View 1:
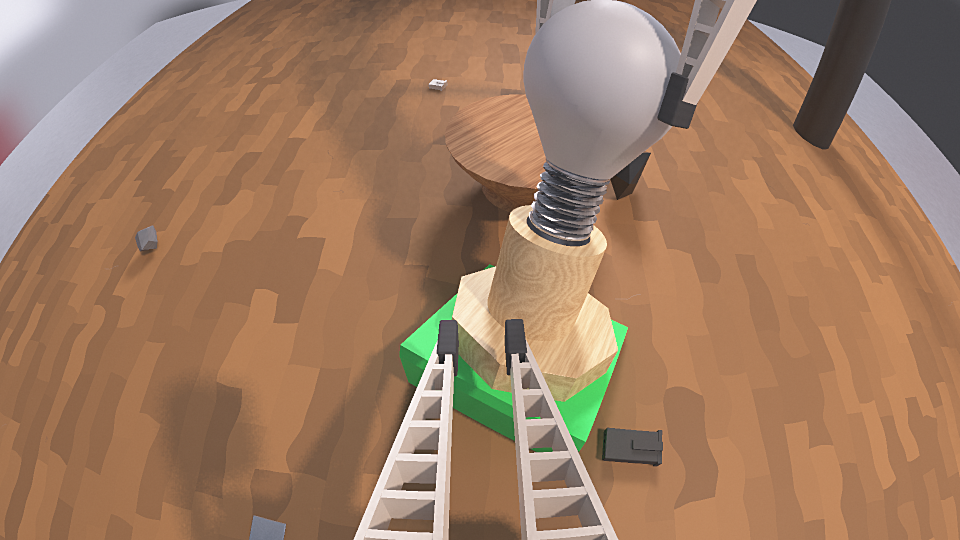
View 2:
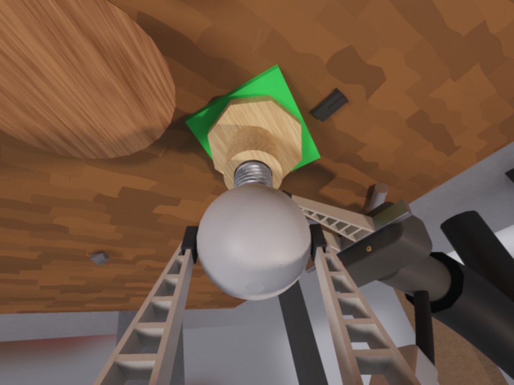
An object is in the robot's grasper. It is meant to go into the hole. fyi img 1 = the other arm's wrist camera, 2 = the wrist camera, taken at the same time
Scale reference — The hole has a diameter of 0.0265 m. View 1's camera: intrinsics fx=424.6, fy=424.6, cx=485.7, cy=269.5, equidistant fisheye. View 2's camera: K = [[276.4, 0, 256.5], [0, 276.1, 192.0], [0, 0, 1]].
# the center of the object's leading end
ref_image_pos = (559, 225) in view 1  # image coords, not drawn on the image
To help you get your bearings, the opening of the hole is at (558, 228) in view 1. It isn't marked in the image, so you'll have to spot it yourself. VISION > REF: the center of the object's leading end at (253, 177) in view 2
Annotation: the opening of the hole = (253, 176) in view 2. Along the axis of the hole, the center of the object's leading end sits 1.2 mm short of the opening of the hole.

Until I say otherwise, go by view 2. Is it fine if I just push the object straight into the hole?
Yes. It's lined up and straight, so push it straight in.
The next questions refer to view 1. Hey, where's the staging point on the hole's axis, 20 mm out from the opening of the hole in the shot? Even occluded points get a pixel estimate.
(573, 182)
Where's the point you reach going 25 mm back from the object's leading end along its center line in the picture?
(578, 167)
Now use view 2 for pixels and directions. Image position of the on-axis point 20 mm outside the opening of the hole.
(253, 193)
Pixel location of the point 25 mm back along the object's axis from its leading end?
(253, 199)
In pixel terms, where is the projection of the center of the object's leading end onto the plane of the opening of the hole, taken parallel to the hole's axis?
(253, 176)
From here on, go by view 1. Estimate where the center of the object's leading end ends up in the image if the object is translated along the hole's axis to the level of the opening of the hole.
(558, 228)
